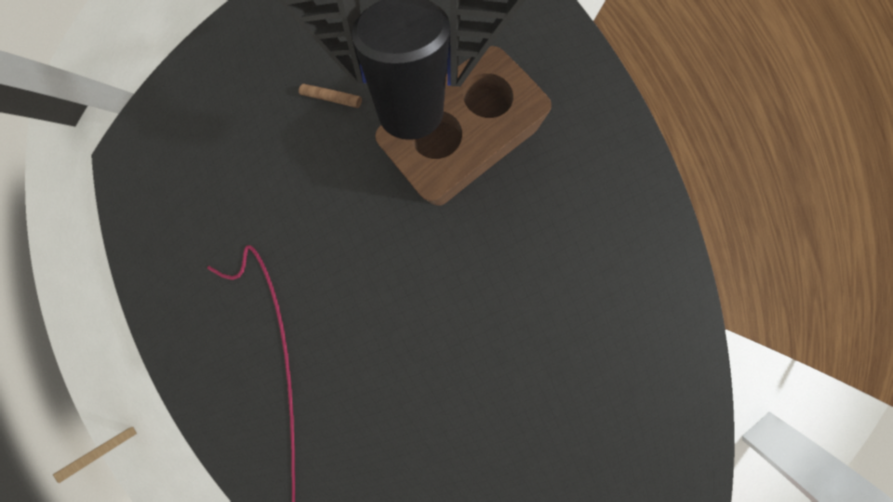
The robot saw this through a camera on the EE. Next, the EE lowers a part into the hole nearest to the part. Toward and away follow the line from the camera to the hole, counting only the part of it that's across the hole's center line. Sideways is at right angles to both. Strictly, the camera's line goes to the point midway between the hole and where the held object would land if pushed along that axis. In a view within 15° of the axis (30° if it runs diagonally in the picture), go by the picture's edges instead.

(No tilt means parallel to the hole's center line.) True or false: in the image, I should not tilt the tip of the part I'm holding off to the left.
True
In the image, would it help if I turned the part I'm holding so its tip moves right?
Yes
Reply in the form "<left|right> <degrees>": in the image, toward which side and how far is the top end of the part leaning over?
right 9
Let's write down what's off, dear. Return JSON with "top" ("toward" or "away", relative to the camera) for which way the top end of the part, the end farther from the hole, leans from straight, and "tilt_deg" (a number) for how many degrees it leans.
{"top": "away", "tilt_deg": 5}
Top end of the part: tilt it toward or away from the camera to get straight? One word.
toward
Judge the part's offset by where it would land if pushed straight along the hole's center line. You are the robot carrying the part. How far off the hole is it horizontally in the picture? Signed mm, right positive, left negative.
-6.7 mm
